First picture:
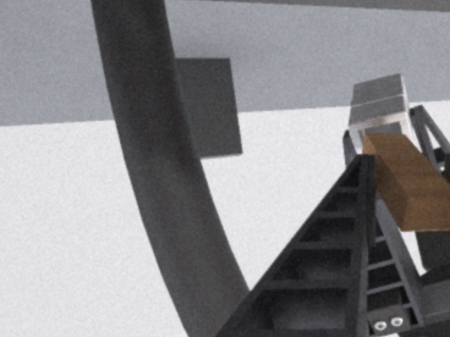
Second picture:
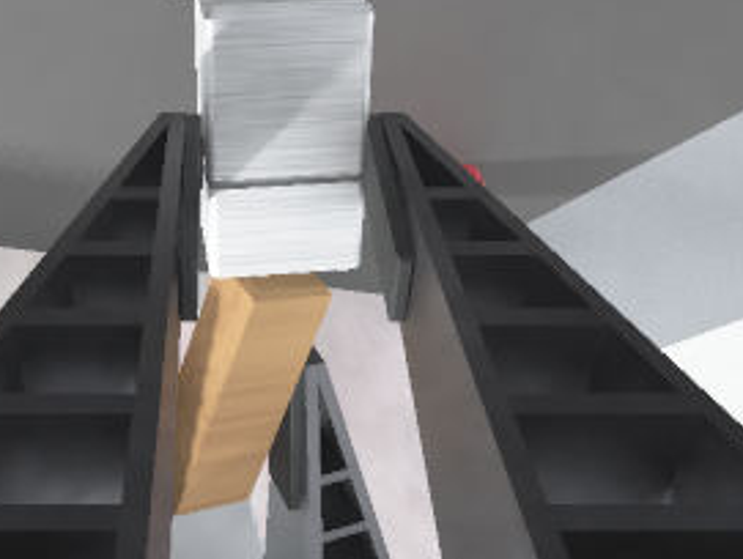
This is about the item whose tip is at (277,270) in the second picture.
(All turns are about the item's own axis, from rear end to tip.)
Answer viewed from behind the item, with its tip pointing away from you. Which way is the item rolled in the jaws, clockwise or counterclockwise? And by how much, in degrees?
Clockwise, 10 degrees
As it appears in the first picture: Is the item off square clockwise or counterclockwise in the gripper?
Clockwise
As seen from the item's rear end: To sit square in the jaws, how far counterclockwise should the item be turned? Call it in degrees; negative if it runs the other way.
10
